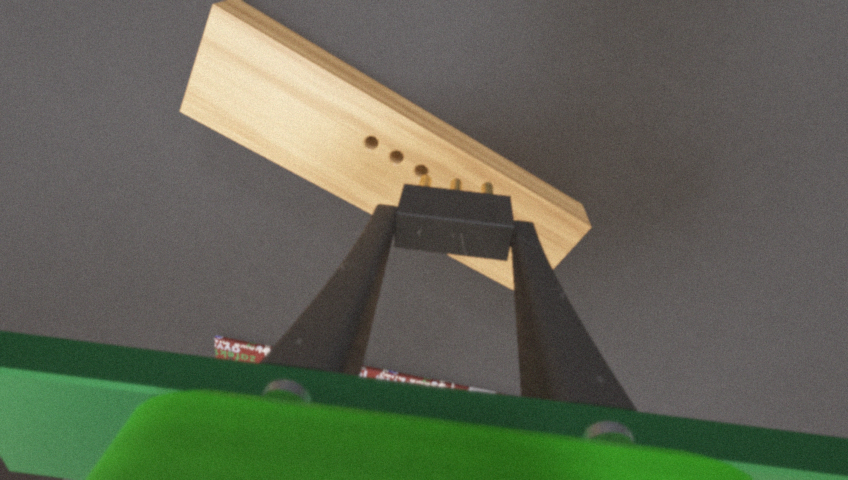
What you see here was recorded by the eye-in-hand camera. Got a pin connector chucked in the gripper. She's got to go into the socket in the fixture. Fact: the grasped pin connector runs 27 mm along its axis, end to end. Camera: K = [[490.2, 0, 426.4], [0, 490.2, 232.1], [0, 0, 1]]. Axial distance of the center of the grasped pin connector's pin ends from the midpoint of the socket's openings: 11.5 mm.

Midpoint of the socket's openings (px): [396, 157]
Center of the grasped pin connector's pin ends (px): [456, 183]
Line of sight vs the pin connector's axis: 25 degrees
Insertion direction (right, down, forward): [0.08, -0.52, 0.85]
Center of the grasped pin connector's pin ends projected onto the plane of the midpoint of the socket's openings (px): [457, 165]
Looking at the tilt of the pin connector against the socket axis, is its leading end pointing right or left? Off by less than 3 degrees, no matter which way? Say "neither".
neither
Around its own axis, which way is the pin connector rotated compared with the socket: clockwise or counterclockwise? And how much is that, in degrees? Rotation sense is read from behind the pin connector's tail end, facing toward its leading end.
25 degrees counterclockwise
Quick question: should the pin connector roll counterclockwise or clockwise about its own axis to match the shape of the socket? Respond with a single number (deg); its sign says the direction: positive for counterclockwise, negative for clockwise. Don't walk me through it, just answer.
-25
